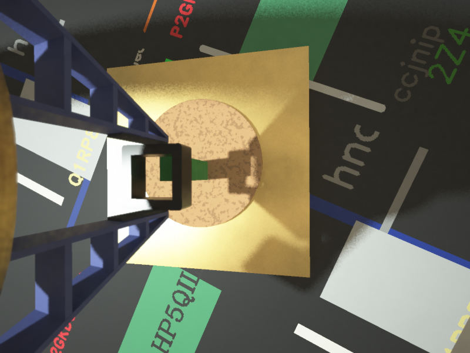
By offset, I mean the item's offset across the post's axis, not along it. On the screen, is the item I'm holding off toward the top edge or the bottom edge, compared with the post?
bottom
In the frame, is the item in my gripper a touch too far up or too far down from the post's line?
down
